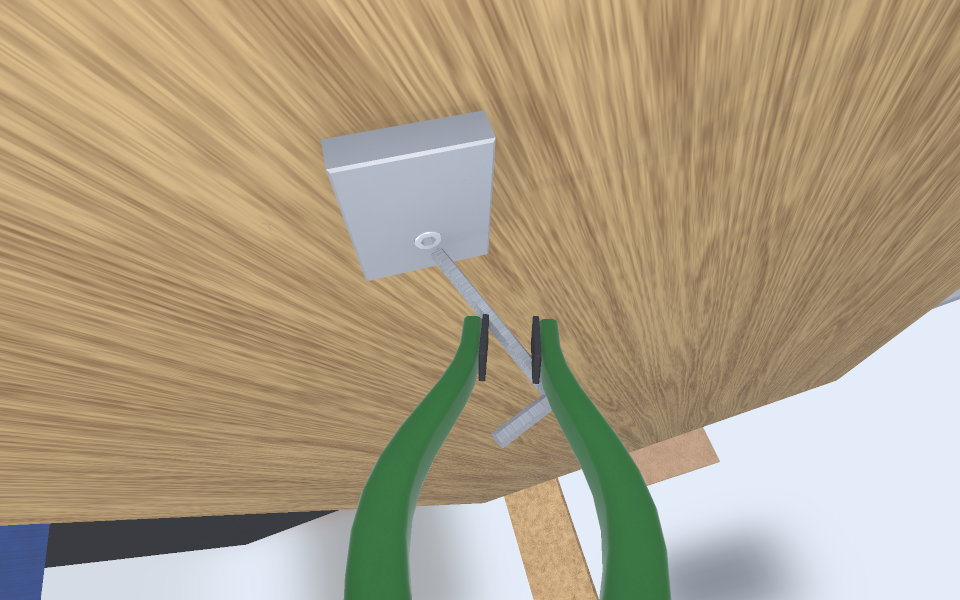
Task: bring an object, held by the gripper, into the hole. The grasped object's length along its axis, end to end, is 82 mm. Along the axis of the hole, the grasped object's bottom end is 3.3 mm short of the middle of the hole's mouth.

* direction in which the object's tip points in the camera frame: [-0.60, -0.73, 0.33]
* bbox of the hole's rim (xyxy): [420, 236, 435, 246]
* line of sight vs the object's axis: 63.1 deg

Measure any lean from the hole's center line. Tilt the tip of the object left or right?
Right

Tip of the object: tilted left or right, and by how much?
Left by 20.6°
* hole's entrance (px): (428, 241)
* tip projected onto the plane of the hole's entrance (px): (434, 246)

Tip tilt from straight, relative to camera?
4.6° toward the camera.
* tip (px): (436, 252)

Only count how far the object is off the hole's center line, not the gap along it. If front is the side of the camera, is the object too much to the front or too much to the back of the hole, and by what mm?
Too much to the back, 5.0 mm.

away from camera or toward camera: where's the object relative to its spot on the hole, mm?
away from camera, 5.0 mm
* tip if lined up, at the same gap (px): (430, 247)
